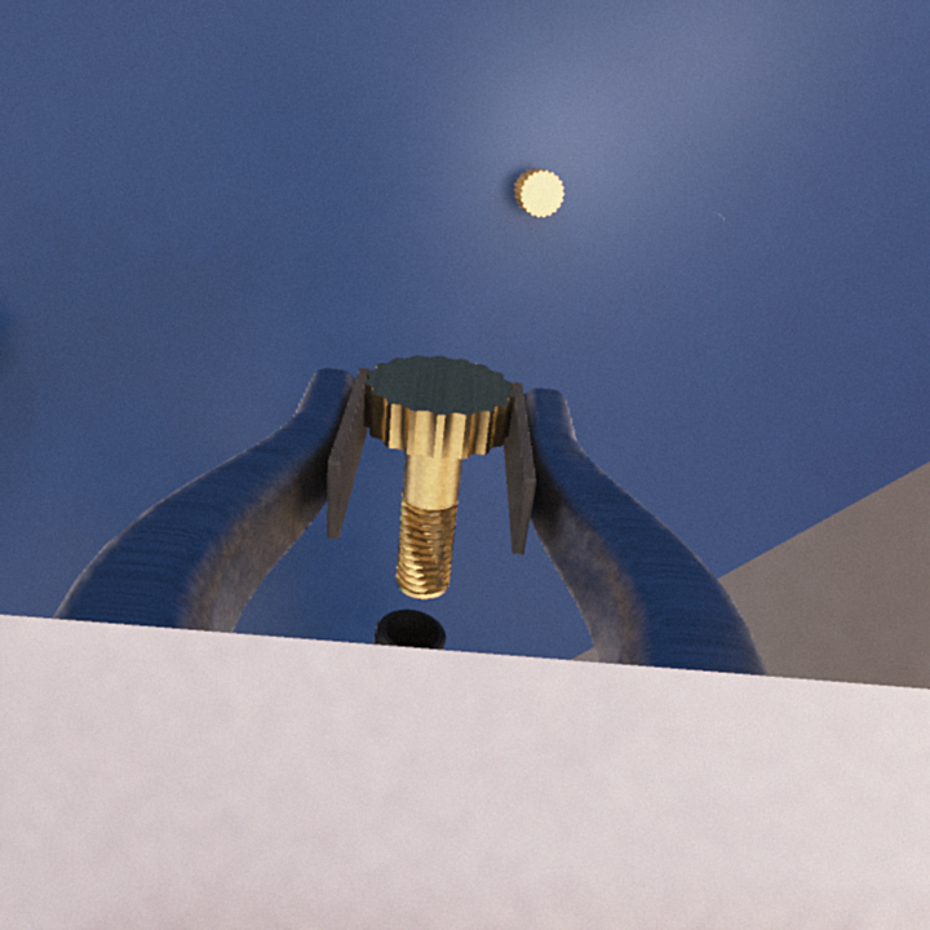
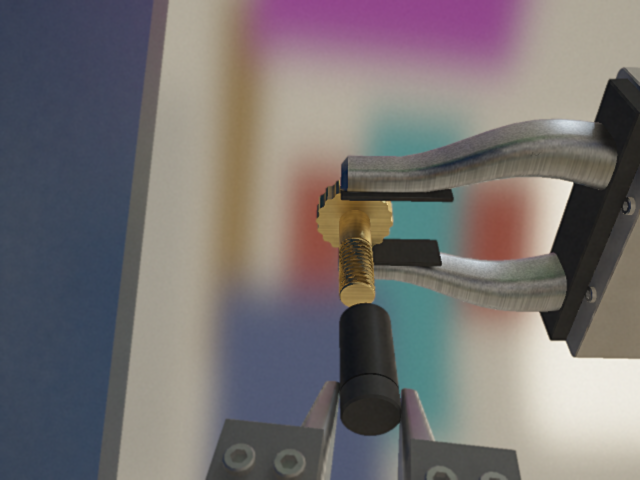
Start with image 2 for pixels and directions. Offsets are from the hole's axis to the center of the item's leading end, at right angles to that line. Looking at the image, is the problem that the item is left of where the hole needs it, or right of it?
It's left of it.
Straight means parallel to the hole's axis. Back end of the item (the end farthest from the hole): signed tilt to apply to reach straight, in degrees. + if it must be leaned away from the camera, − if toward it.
6°
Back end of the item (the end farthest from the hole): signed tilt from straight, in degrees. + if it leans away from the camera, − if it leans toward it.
-6°
